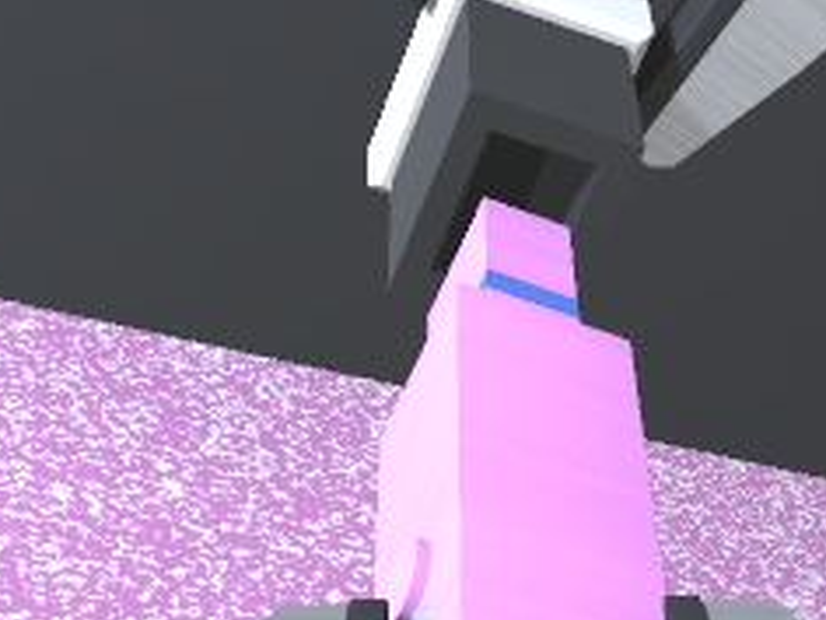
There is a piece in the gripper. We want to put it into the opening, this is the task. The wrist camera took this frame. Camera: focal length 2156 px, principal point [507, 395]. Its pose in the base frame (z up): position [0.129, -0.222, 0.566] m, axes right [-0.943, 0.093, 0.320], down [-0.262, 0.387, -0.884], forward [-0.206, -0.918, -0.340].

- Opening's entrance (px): [514, 220]
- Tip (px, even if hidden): [497, 268]
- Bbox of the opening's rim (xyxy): [434, 133, 596, 303]
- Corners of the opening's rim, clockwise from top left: [492, 133], [596, 168], [534, 303], [434, 271]
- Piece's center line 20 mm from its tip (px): [505, 438]
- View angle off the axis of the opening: 29°

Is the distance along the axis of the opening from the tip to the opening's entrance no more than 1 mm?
No
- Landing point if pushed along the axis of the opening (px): [496, 242]

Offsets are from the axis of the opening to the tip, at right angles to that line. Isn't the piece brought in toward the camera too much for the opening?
No

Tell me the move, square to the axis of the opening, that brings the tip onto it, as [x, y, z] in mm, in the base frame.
[-0.6, 0.4, 1.9]

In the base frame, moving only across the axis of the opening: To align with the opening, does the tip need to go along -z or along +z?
+z

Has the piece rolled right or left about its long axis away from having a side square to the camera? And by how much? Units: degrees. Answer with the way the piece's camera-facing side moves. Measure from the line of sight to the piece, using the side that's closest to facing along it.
25° right

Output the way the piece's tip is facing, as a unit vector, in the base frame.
[0.00, -0.98, 0.20]
